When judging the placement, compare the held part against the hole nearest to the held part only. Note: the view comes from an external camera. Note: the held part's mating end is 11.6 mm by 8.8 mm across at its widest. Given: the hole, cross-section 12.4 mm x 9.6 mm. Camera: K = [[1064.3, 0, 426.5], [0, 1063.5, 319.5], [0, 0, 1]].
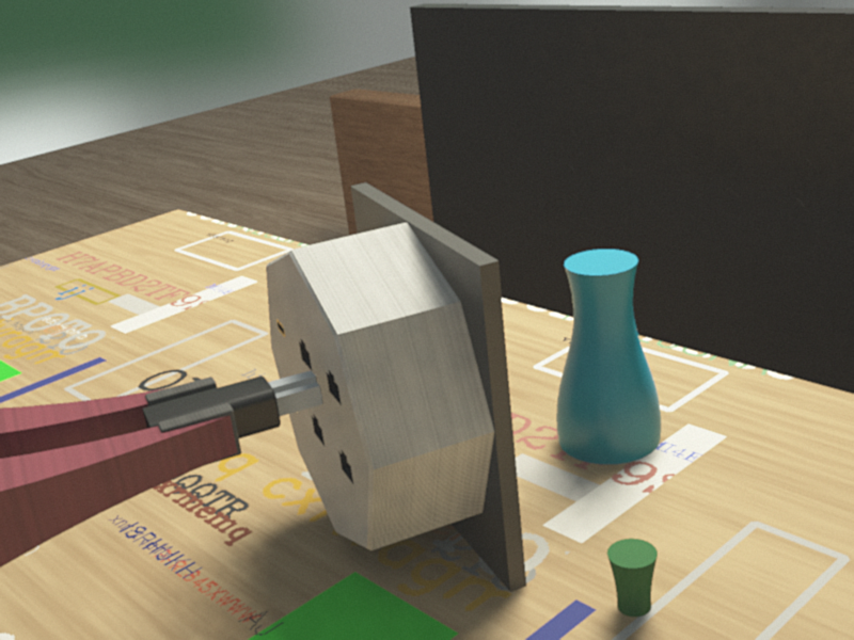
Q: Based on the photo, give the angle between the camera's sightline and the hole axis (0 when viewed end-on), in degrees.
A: 76 deg
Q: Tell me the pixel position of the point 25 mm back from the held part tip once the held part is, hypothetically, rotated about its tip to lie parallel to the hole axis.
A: x=241, y=409
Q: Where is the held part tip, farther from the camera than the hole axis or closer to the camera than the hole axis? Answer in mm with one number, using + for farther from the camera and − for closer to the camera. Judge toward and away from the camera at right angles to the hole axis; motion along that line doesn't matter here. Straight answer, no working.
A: 3.5
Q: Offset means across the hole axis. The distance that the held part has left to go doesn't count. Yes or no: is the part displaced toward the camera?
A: No
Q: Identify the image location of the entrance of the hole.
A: x=333, y=388
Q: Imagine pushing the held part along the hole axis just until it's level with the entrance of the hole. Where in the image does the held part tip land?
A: x=329, y=384
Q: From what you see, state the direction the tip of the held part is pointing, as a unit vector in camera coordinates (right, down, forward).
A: [0.91, -0.25, 0.33]
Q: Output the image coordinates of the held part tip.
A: x=316, y=388
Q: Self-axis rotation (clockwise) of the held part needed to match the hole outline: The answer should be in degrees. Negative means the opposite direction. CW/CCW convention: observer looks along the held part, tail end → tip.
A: 0
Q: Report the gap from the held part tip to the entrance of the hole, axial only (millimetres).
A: 4.7 mm
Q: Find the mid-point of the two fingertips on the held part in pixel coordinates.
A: x=226, y=414
